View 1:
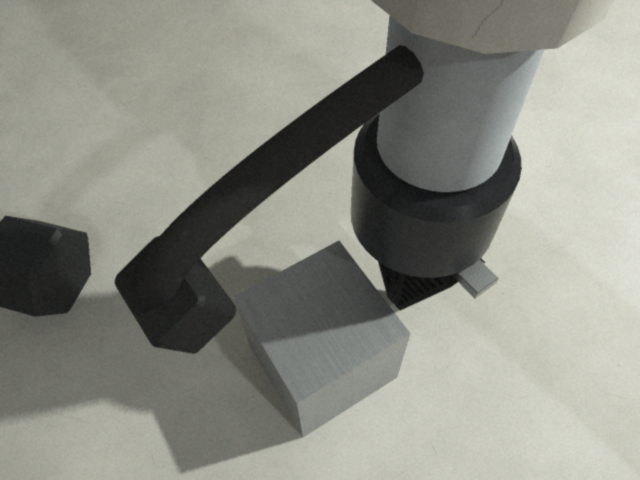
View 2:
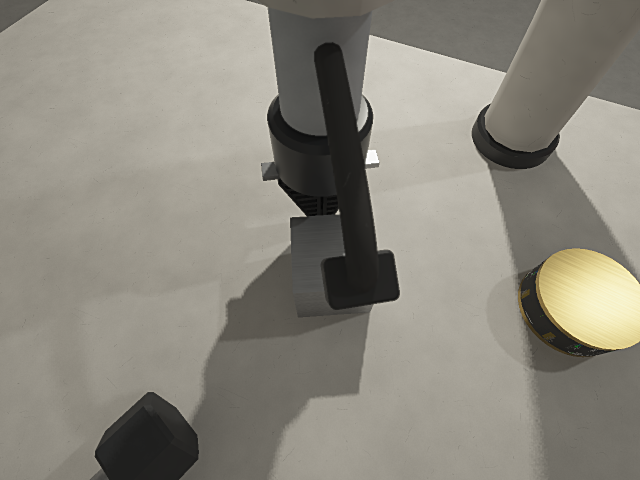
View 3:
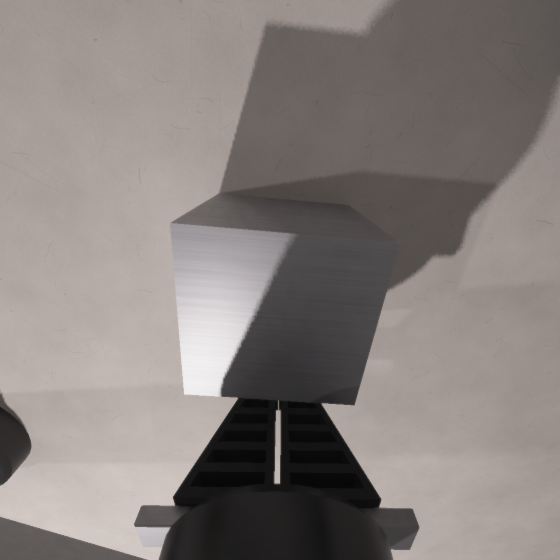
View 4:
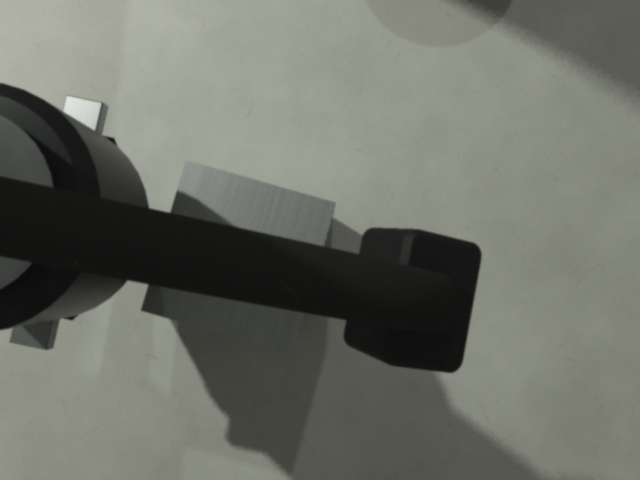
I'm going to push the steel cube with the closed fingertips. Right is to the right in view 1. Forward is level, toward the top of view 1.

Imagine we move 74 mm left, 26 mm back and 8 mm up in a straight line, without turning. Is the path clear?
No.
